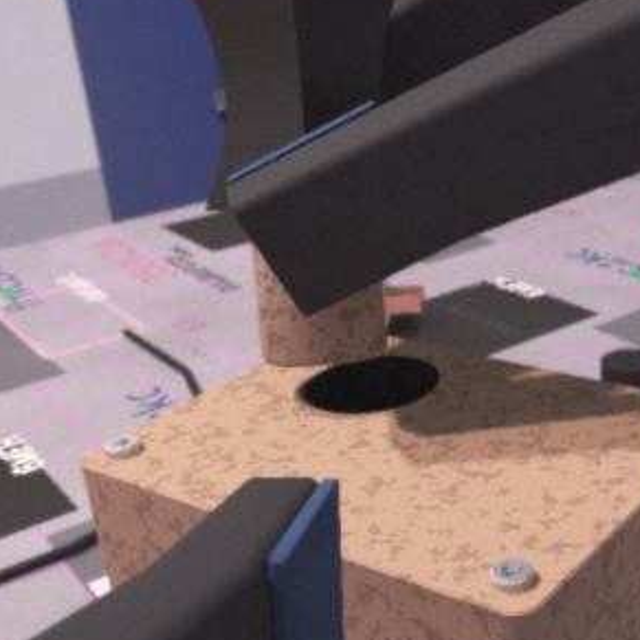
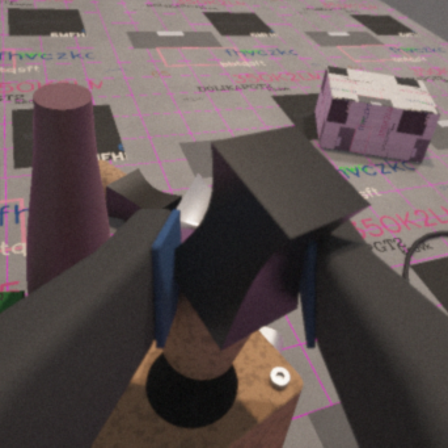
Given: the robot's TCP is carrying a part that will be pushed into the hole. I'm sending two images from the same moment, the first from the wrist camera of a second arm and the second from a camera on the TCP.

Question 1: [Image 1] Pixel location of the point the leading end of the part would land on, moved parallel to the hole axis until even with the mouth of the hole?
(330, 390)
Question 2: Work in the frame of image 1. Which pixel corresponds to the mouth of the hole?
(371, 383)
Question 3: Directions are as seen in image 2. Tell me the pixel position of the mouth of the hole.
(192, 382)
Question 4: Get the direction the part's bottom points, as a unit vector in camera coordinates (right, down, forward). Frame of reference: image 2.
[-0.37, 0.75, 0.54]
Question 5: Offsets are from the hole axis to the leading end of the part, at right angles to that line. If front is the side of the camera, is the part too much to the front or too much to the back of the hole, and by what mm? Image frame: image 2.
Too much to the back, 7 mm.
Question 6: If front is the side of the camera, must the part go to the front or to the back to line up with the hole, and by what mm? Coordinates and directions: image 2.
To the front, 7 mm.
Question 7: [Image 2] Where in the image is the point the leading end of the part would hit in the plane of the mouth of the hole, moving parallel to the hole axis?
(195, 357)
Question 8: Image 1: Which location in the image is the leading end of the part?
(325, 355)
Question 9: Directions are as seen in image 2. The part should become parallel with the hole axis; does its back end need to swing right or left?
Left
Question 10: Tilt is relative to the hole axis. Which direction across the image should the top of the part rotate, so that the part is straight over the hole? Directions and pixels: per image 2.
Left
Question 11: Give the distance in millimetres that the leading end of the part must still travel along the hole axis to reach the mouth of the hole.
6 mm
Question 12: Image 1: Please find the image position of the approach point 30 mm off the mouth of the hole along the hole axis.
(349, 209)
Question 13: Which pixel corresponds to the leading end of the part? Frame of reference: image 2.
(198, 342)
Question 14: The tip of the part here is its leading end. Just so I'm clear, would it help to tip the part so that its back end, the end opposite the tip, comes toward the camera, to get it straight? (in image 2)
No
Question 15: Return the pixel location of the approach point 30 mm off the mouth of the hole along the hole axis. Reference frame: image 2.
(205, 299)
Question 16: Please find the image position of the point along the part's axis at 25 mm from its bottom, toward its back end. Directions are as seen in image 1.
(313, 201)
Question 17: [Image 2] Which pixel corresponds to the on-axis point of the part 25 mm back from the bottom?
(231, 282)
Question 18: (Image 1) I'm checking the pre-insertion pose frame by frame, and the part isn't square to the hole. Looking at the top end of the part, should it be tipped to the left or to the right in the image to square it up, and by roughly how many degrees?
To the left, about 3°
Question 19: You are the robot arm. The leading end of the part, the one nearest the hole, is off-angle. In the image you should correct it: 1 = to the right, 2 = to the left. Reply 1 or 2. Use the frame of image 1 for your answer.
1
